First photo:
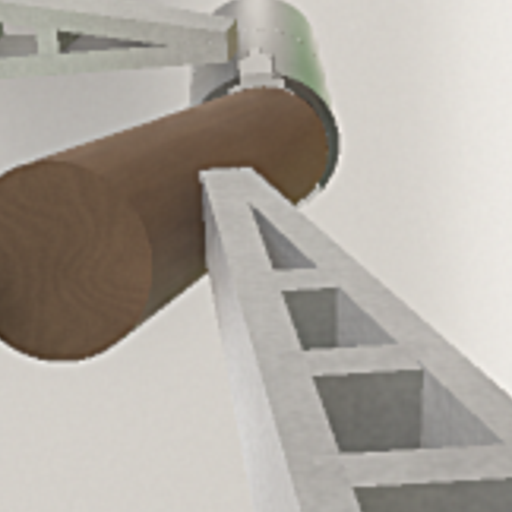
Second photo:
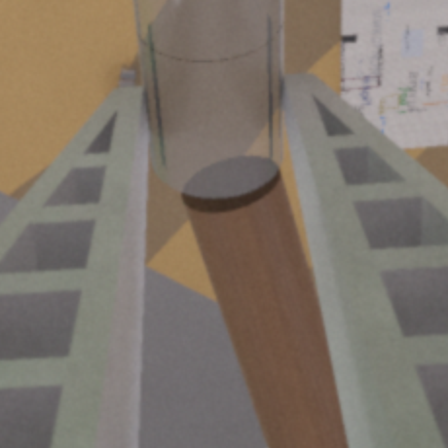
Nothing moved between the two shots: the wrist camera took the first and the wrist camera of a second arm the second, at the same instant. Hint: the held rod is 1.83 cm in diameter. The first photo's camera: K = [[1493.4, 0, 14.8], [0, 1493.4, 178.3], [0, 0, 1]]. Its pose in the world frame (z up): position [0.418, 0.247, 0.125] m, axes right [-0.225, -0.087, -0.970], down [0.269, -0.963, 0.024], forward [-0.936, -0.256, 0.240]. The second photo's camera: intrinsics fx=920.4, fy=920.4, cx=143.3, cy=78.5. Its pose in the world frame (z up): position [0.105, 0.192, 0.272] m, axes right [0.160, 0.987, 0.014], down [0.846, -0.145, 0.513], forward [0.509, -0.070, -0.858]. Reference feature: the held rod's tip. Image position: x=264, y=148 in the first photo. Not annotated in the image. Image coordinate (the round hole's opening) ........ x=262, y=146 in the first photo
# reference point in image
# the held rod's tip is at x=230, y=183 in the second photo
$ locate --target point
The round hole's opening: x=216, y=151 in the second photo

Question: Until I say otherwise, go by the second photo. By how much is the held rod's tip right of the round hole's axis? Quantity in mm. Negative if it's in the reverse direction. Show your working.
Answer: Leading end at x=230, y=183, round hole at x=216, y=151
Gap along the axis ≈ 7.8 mm
Pushed straight in, it lands at x=229, y=149
Its miss has a component of 12.5 px right
Scale that way ≈ 5.81 px/mm
Offset = 12.5 / 5.81 = 2.2 mm
Answer: 2.2

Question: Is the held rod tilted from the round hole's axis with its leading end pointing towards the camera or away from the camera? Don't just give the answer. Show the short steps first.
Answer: Leading end at x=230, y=183
50 mm back along its center line: x=297, y=393
If it were straight, that would be at x=238, y=359
The difference has a component of 43.0 px towards the camera
At about 4.19 px/mm, that's 43.0 / 4.19 = 10.3 mm
Its back end leans asin(10.3 / 50) = 12° that way, so its leading end points away from the camera
Answer: away
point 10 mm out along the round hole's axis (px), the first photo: x=263, y=168
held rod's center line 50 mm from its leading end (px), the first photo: x=174, y=197
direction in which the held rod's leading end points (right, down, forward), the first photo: [0.36, -0.13, 0.92]
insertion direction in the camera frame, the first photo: [0.13, -0.33, 0.93]
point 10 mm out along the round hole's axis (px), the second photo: x=219, y=194
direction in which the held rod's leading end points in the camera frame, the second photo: [-0.30, -0.88, -0.38]
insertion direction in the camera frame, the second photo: [-0.09, -0.80, -0.59]
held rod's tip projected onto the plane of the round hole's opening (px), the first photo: x=263, y=132
